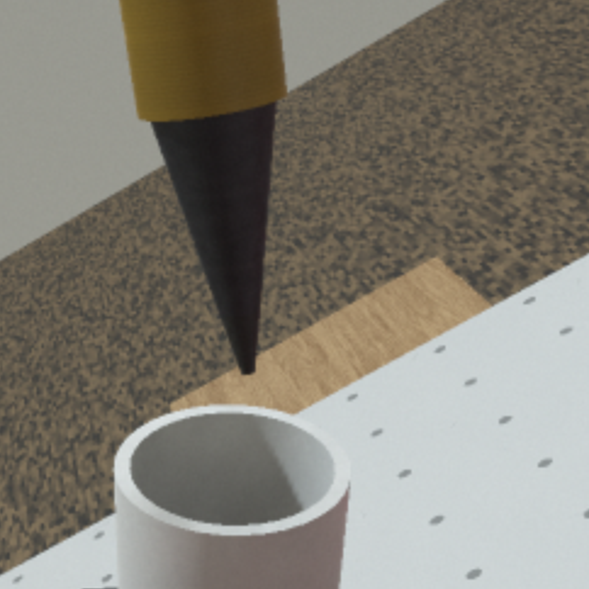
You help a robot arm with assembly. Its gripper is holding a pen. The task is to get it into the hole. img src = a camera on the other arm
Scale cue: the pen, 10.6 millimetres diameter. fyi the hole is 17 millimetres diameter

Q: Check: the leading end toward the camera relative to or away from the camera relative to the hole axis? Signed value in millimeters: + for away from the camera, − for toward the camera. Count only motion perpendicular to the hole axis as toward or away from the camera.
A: -1.4
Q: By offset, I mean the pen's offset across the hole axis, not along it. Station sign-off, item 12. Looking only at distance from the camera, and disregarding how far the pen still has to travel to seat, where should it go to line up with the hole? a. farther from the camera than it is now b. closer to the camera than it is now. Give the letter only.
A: a
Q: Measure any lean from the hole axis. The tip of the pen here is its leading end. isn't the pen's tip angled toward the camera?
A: yes
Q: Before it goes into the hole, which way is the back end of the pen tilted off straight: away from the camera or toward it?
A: The back end is tilted 11° away from the camera.
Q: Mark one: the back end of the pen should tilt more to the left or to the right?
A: right
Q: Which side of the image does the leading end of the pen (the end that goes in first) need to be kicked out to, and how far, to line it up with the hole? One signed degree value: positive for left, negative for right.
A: 10°
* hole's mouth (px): (232, 465)
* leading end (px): (248, 373)
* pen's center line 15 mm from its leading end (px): (221, 170)
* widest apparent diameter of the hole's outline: 205 px
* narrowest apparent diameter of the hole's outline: 112 px
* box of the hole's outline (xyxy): [130, 412, 335, 525]
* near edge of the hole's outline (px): (229, 525)
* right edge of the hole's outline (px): (335, 469)
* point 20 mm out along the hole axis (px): (240, 232)
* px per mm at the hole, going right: 12.1
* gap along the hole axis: 9.4 mm
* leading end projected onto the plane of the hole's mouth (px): (244, 475)
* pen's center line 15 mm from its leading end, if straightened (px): (255, 180)
